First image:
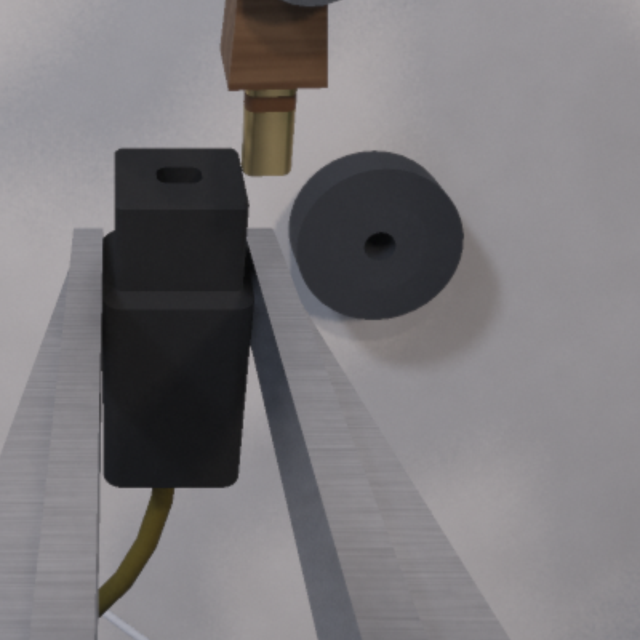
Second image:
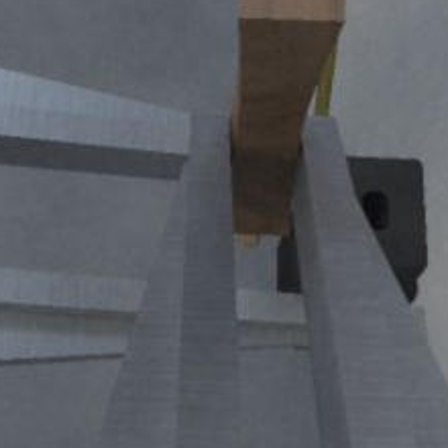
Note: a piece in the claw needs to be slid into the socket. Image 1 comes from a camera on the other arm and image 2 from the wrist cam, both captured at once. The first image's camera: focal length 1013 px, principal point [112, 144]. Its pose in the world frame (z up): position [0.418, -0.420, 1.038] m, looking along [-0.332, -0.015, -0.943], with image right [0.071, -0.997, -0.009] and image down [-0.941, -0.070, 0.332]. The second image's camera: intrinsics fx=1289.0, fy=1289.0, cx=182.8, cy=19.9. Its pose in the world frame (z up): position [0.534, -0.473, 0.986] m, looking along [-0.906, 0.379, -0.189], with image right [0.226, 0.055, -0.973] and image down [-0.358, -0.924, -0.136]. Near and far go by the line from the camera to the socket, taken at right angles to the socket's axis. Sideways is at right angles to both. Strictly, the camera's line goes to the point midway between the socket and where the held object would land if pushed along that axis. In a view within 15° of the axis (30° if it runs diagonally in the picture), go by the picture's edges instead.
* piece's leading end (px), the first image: [266, 168]
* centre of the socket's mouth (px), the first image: [179, 175]
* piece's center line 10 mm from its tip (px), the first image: [271, 78]
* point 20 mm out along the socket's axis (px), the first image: [185, 20]
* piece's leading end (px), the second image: [247, 229]
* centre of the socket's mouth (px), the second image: [375, 210]
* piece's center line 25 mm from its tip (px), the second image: [260, 152]
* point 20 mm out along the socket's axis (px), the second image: [405, 159]
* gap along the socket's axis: 12 mm
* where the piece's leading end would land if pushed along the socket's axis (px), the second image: [239, 256]
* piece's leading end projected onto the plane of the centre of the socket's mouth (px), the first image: [257, 267]
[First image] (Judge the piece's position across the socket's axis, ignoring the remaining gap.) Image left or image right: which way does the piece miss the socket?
Image right
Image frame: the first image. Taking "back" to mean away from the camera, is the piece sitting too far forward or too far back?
too far forward
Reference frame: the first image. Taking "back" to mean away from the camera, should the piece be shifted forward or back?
back
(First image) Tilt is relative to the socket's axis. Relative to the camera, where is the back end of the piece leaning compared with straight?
Toward the camera
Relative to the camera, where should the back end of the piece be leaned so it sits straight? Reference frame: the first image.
Away from the camera
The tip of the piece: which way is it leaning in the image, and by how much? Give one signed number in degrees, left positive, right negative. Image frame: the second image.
-2.6°
